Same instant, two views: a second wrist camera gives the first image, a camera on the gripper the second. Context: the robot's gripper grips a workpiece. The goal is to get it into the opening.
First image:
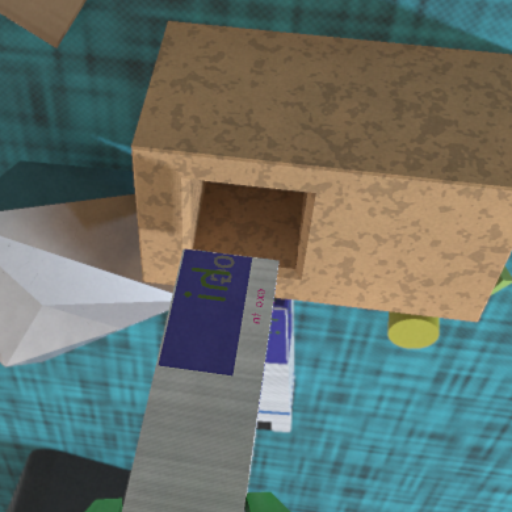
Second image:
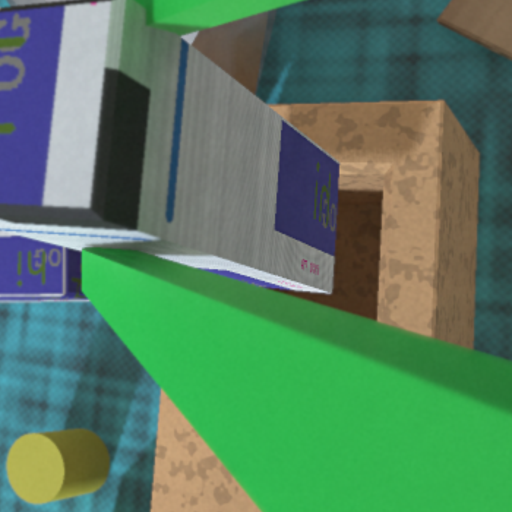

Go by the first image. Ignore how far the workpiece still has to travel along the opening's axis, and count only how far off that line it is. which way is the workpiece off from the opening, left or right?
left
